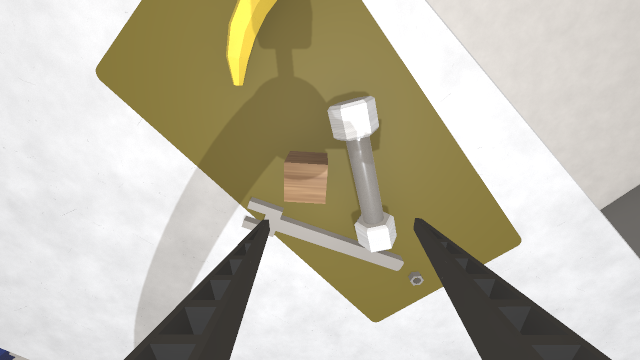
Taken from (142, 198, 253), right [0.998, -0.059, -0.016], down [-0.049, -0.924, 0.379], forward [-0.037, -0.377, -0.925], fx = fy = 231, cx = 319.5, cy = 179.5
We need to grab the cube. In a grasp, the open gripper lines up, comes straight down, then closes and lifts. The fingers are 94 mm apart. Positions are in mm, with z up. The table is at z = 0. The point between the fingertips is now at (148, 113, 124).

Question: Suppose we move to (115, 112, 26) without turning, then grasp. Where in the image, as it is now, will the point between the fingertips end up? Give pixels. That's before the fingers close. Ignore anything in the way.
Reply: (303, 174)

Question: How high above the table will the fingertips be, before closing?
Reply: 26 mm

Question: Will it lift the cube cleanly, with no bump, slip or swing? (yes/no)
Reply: yes

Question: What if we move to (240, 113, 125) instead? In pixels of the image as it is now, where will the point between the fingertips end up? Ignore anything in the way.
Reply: (487, 219)

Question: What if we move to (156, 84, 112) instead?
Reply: (350, 247)

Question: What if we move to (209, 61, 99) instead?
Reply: (413, 258)

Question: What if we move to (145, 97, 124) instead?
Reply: (336, 245)

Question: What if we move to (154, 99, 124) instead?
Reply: (350, 242)

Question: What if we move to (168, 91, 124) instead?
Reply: (370, 251)

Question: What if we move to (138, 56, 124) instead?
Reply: (329, 290)

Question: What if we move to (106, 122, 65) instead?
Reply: (288, 181)
